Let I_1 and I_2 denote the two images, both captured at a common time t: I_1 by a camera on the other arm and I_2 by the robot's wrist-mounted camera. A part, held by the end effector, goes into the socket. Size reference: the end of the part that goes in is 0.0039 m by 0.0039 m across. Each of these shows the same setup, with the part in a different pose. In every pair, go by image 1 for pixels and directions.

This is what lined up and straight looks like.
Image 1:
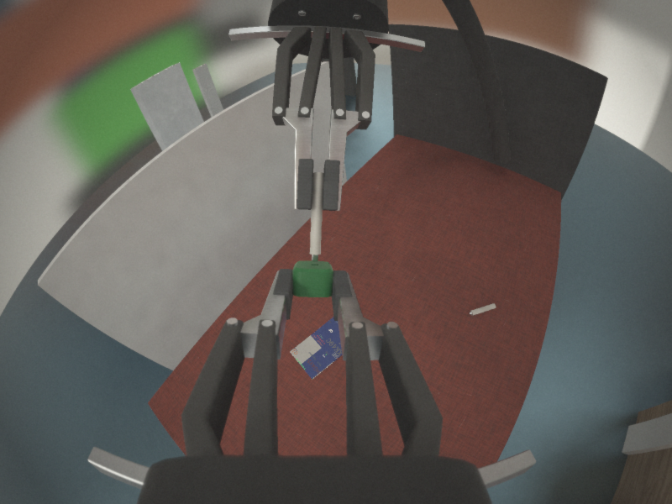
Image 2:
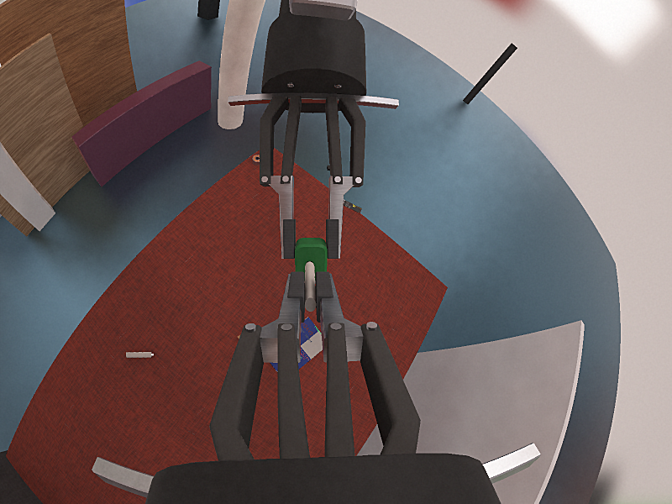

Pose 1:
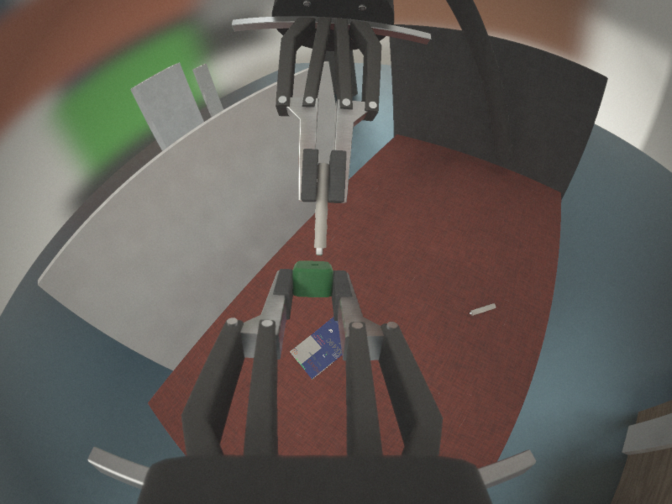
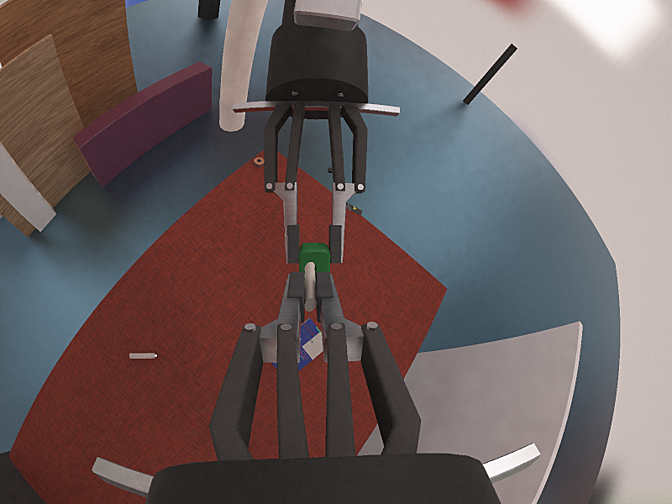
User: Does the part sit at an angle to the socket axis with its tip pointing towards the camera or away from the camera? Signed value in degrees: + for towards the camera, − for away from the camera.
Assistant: 0
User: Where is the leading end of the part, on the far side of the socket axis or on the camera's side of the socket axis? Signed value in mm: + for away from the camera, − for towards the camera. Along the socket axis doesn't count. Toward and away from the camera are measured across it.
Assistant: -5
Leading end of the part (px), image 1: [319, 255]
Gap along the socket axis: 7 mm

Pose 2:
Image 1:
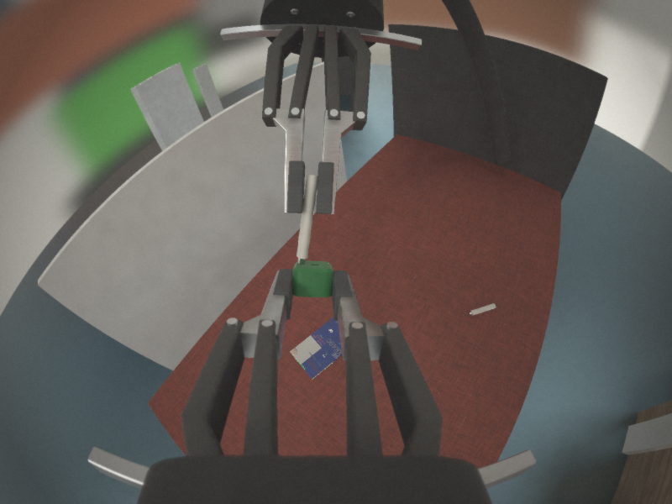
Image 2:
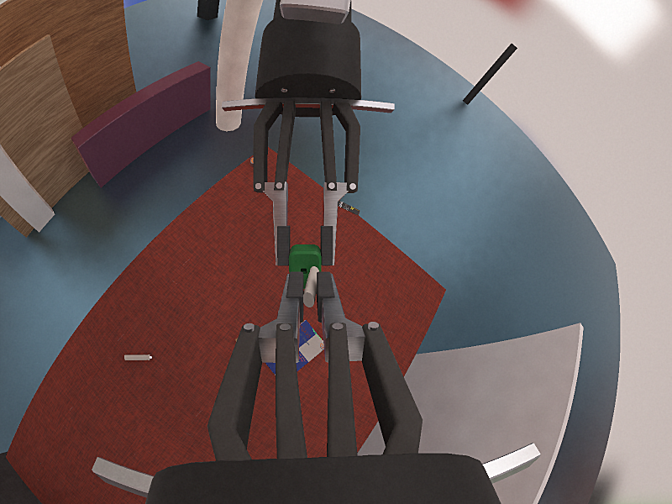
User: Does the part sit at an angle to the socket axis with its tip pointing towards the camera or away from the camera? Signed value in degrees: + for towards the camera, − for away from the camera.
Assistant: -8
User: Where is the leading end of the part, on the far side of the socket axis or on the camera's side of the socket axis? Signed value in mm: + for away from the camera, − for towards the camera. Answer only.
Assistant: 0
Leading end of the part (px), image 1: [301, 263]
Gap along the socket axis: 0 mm
